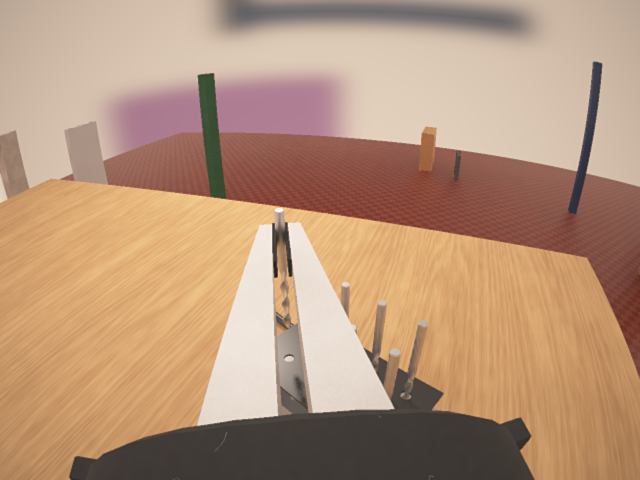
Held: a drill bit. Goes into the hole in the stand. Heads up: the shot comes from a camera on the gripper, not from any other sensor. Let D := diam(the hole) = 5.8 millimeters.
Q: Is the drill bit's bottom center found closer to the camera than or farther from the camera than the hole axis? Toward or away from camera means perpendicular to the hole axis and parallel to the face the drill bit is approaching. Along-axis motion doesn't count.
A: Farther
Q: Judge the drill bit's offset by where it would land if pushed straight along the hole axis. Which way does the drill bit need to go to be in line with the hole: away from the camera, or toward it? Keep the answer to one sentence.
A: It needs to go toward the camera.
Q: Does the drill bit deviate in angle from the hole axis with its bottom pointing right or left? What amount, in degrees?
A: 0°
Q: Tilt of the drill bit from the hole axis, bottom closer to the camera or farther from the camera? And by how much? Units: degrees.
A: 2° farther
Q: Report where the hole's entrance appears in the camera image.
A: (289, 357)
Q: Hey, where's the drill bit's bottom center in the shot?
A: (287, 325)
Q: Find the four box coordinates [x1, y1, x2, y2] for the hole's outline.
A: [284, 354, 294, 361]
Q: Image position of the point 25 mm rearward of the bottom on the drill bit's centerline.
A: (284, 288)
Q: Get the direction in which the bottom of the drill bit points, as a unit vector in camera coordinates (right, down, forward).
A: [0.00, 0.86, 0.50]
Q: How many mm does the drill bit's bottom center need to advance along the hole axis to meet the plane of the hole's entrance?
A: 21 mm
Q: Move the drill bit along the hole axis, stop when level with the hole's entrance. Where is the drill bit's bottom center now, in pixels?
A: (290, 352)
